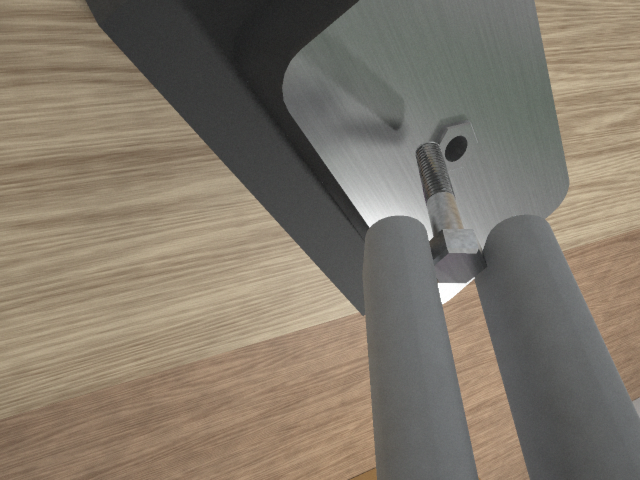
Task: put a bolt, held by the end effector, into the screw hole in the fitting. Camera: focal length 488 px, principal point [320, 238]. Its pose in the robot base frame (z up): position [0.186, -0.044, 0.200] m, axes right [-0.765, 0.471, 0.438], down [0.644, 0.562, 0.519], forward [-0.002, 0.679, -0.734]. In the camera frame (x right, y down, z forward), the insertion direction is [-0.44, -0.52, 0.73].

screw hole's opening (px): [456, 148]
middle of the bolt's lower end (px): [428, 151]
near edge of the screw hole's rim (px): [448, 143]
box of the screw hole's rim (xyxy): [444, 135, 467, 161]
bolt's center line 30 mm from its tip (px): [452, 248]
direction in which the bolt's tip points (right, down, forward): [0.00, -0.71, 0.70]
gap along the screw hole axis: 4 mm
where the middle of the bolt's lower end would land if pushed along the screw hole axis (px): [417, 144]
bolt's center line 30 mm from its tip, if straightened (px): [527, 216]
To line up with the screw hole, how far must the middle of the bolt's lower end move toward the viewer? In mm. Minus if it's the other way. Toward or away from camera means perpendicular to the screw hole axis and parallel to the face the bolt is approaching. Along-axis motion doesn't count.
-12
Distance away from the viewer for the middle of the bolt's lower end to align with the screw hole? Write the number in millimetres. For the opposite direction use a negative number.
12
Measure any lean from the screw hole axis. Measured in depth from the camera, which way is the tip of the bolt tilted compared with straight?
Away from the camera
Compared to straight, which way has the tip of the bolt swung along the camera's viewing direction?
Away from the camera
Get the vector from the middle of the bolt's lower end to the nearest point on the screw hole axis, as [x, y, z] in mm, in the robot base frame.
[-8.3, 9.2, 0.0]
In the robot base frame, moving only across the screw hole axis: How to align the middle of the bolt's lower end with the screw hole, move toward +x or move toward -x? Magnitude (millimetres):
-x, 8 mm
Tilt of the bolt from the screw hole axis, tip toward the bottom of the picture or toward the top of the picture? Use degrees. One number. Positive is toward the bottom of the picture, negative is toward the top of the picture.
-23
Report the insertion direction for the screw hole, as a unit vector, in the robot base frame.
[0.00, 0.00, -1.00]
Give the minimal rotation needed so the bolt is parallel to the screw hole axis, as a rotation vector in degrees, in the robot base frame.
[-4, -28, 0]
